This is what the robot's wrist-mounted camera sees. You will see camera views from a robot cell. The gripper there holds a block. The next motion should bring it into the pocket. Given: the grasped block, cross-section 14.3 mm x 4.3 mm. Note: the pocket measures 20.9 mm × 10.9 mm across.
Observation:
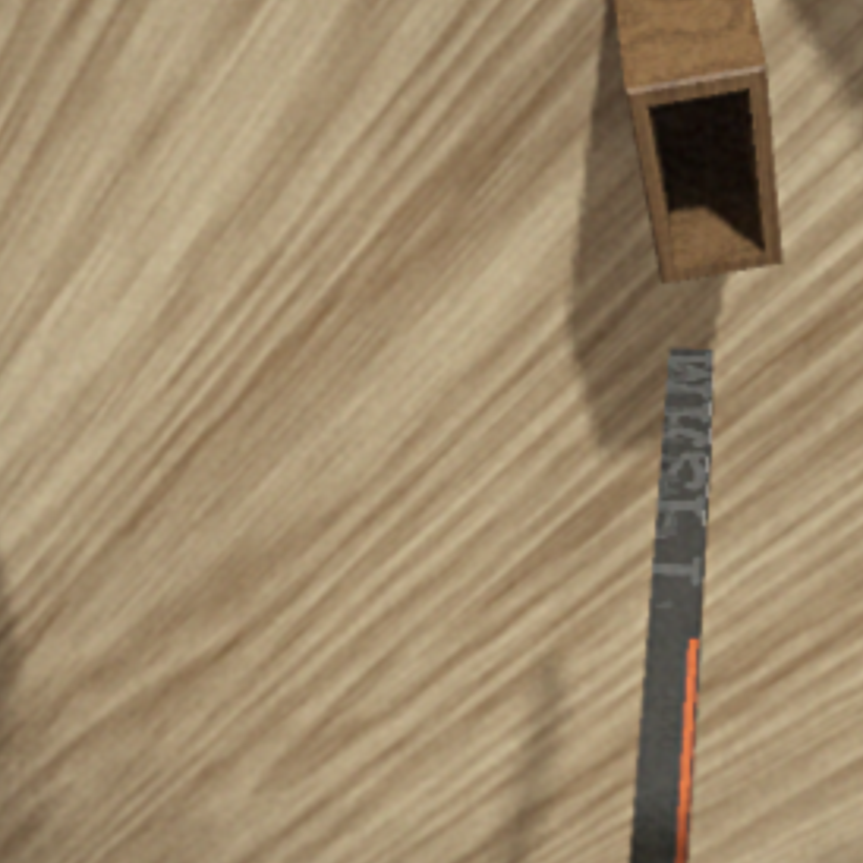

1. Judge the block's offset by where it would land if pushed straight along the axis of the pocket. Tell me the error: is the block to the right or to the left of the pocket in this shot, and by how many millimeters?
To the left, 5 millimeters

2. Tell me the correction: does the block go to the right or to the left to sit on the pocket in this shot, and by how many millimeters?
To the right, 5 millimeters

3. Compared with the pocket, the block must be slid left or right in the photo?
Right

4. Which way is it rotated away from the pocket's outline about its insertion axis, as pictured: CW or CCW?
CW

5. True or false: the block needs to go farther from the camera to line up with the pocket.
False

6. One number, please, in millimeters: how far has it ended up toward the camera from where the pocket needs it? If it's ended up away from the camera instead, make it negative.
-2 mm

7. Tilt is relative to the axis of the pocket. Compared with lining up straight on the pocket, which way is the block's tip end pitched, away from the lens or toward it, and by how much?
Toward the lens, 3°

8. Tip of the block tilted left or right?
Right

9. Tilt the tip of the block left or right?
Left

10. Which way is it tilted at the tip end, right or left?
right
